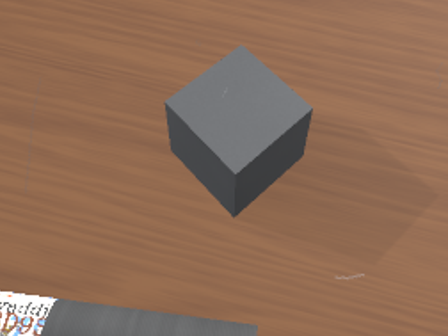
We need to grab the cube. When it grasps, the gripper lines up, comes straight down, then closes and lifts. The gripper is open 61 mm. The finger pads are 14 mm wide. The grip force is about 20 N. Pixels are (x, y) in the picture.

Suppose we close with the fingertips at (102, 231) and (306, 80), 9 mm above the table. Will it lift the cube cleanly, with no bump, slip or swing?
Yes.
